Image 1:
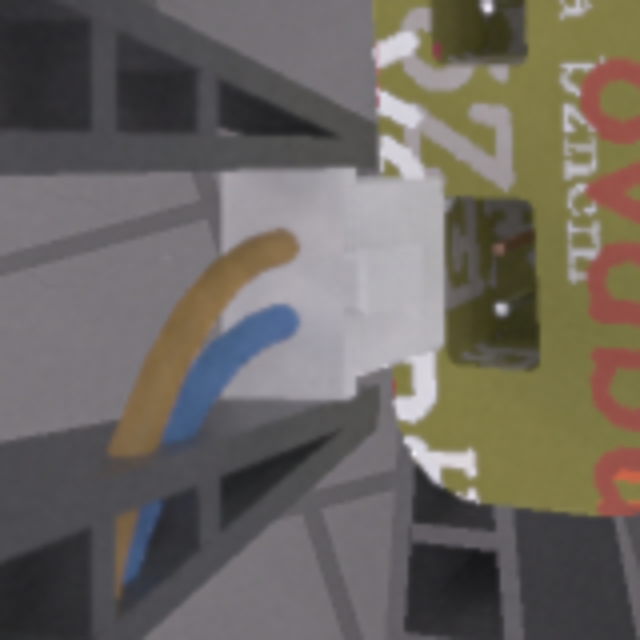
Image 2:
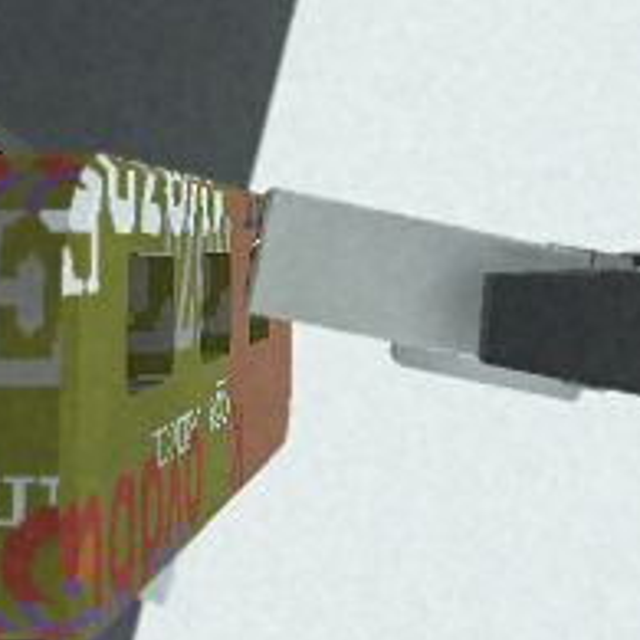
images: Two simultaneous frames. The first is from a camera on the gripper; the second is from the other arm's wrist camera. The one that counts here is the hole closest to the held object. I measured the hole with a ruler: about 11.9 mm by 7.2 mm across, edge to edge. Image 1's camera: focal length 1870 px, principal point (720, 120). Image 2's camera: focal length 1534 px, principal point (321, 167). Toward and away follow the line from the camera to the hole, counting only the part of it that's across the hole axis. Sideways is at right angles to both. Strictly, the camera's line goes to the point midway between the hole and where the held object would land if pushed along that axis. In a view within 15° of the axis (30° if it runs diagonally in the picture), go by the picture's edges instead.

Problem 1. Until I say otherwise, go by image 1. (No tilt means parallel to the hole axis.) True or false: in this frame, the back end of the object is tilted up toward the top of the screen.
True

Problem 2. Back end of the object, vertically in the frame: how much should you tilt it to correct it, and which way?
4°, down

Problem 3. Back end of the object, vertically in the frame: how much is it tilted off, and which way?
4°, up

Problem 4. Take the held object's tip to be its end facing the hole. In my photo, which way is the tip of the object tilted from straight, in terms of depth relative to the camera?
Away from the camera

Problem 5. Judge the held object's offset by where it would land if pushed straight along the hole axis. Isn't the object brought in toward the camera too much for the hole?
No

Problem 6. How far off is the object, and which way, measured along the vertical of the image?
3.7 mm toward the top
